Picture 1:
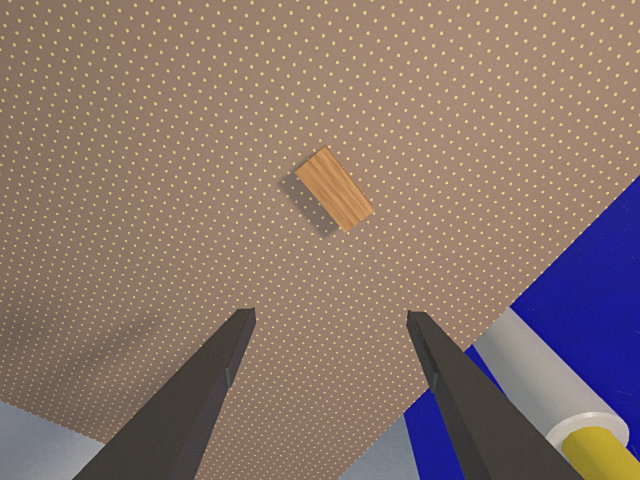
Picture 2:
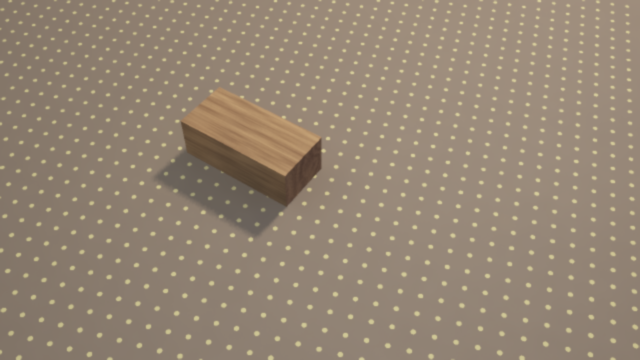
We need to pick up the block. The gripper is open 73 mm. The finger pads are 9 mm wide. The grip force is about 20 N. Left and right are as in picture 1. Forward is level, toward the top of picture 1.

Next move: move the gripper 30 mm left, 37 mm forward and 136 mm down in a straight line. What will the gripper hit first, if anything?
The block
